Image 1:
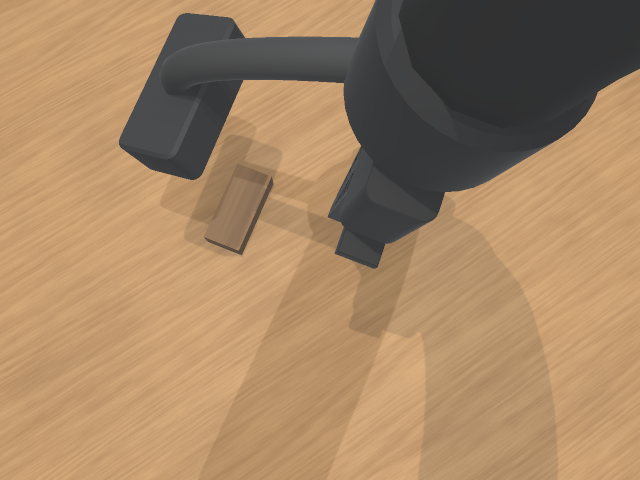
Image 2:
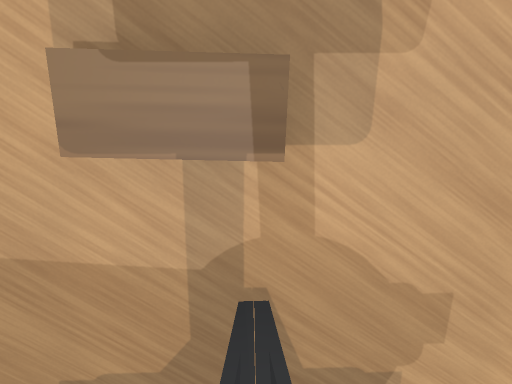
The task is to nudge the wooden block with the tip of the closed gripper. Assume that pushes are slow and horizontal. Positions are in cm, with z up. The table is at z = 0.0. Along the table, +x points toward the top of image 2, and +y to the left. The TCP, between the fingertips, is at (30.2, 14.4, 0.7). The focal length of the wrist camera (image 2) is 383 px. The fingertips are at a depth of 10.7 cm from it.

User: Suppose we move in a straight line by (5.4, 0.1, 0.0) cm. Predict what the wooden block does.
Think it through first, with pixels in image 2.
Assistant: The push goes from (253, 312) to (250, 115).
In image 2, it goes mostly up.
The center of mass is at (176, 104).
The push's line passes right of the center of mass.
Pushing up, right of the center of mass, turns it counterclockwise.
Answer: It slides, and turns counterclockwise by about 25° (seen from above).

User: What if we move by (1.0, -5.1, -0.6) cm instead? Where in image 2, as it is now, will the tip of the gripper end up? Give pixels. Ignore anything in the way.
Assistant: (431, 266)

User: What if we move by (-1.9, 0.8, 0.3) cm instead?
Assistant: (225, 377)

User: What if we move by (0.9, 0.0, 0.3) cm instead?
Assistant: (254, 289)
